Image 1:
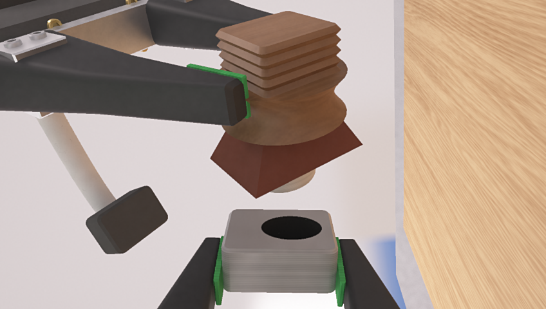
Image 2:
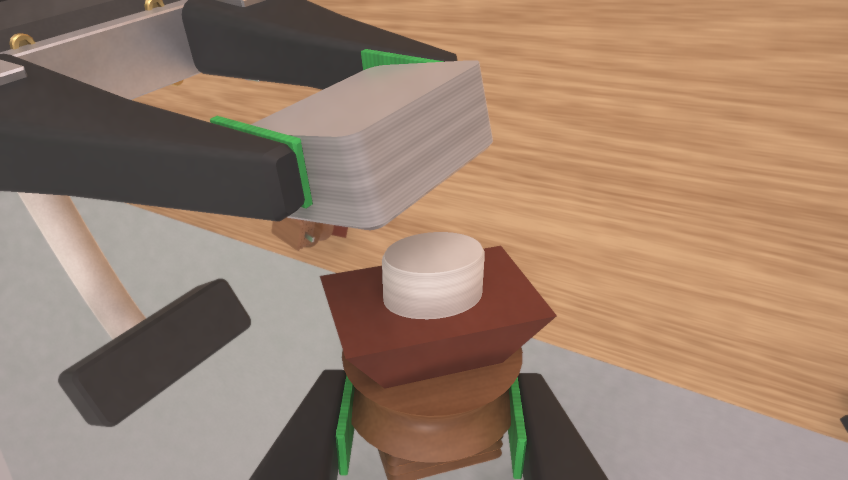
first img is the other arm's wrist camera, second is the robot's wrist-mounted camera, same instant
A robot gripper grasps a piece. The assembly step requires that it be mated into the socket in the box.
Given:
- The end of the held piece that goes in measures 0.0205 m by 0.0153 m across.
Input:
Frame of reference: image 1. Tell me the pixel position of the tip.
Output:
[288, 177]

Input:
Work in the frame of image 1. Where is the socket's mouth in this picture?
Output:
[291, 227]

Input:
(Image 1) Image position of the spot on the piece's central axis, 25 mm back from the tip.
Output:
[283, 111]

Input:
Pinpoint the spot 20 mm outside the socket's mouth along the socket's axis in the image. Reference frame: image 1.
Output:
[292, 173]

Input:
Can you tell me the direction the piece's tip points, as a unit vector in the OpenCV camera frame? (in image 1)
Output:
[0.08, 0.83, 0.55]

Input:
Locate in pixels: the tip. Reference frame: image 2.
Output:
[433, 251]

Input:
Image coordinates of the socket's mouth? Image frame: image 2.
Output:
[399, 170]

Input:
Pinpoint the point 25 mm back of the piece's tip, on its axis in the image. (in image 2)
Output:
[432, 350]

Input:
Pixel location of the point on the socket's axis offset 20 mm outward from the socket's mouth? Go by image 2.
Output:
[422, 260]

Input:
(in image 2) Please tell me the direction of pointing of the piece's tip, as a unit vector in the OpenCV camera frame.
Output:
[0.00, -0.86, -0.52]

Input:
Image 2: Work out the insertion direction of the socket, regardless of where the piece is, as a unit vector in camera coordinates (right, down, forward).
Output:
[-0.21, -0.87, -0.45]

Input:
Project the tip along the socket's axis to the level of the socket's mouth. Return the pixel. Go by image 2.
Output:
[415, 174]

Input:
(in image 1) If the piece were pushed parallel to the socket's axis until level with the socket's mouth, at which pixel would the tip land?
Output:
[287, 220]

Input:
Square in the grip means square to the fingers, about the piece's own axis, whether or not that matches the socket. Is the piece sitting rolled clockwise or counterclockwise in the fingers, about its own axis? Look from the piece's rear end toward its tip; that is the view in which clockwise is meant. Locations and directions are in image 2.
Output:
clockwise

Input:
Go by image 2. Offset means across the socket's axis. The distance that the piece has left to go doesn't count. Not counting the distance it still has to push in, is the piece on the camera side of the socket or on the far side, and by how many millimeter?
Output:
On the camera side, 4.2 mm.

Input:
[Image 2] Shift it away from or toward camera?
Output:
Away

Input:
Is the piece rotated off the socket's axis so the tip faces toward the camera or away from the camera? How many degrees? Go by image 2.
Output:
toward, 5°

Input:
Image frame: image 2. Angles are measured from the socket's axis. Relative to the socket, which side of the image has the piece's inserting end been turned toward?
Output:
Right

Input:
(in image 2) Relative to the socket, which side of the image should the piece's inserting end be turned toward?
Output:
Left

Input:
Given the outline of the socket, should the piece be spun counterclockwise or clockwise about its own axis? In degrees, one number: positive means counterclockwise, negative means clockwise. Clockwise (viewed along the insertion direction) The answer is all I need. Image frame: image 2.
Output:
-36

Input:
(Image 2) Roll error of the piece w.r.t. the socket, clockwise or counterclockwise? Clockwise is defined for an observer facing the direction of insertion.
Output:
counterclockwise

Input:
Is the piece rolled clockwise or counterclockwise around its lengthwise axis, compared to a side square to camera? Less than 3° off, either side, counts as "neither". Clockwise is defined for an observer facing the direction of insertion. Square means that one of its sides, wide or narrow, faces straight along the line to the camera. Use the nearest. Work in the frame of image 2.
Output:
clockwise
